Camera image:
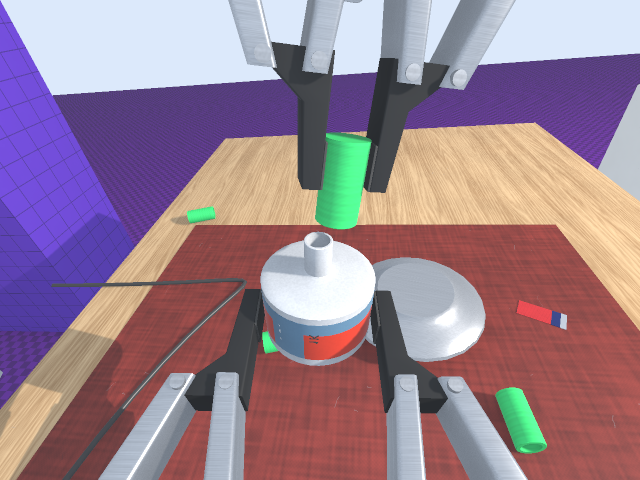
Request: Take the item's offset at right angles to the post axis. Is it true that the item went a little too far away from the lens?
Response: Yes
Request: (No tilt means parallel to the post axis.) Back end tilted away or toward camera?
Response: away
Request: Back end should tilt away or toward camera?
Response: toward
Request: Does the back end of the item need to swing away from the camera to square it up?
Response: No
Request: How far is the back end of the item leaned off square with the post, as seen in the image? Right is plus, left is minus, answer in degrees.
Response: 5°
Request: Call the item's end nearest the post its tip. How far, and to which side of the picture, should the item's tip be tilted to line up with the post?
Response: 5° to the right
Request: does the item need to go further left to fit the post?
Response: yes
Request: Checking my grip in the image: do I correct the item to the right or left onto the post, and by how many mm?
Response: Left, 6.2 mm
